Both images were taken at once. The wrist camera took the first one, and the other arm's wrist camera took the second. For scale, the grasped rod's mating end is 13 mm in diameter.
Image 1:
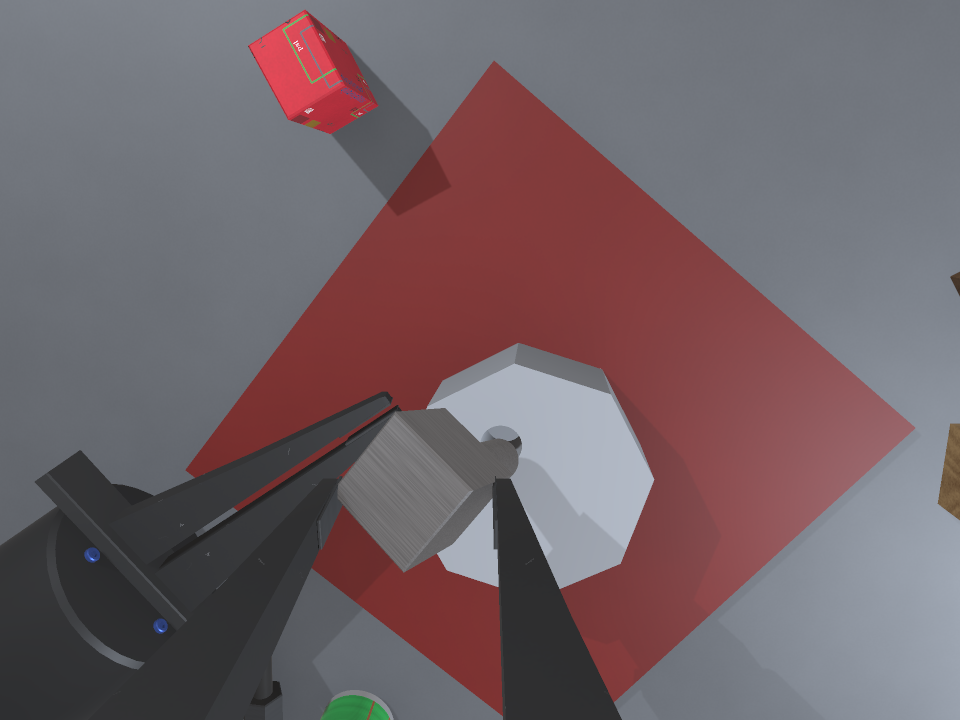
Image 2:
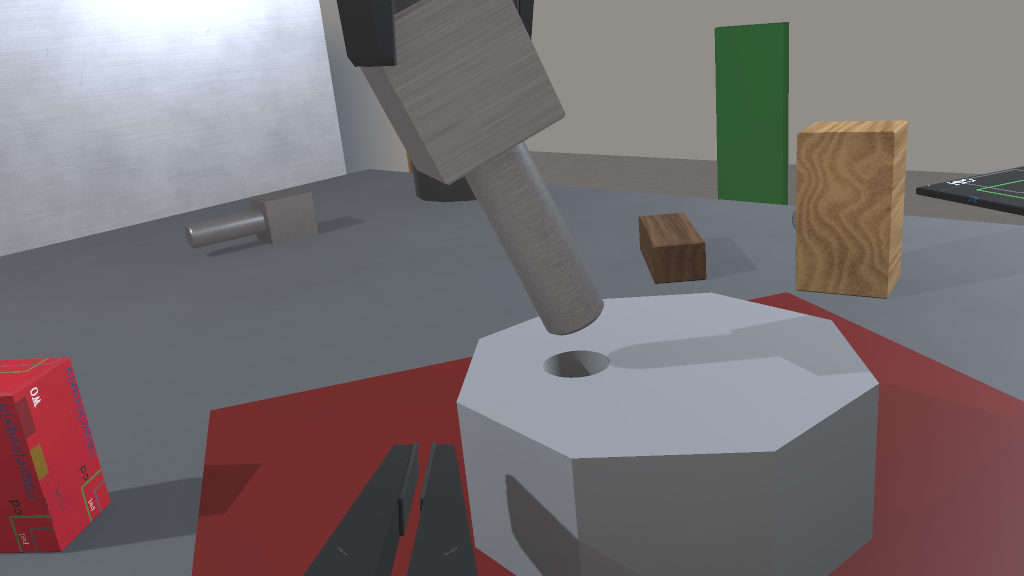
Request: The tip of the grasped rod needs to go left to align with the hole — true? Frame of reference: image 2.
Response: Yes
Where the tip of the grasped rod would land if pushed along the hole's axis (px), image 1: (501, 447)

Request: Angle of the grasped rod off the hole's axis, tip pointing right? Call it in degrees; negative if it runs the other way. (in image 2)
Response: 21

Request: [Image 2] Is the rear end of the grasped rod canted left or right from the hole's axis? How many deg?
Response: 21° left
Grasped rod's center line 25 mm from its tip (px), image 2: (522, 214)
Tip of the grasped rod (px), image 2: (576, 318)
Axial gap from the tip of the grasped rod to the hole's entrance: 1.0 cm
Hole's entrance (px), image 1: (501, 445)
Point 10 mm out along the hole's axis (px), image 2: (572, 318)
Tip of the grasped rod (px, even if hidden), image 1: (499, 459)
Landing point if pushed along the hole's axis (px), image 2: (580, 363)
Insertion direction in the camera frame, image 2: [0.10, 0.95, 0.31]

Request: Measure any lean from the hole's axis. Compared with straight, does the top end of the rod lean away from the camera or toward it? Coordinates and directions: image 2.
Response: toward

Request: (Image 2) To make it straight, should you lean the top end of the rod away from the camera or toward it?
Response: away
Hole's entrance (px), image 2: (576, 363)
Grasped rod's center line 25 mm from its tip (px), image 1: (470, 468)
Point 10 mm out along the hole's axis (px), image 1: (498, 456)

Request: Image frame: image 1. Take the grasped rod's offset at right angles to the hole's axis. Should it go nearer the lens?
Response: Yes

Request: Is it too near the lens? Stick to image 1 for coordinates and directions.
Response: No

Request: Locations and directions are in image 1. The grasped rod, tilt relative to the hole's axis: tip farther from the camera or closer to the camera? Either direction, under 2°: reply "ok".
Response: Farther

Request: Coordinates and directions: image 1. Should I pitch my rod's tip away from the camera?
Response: No.
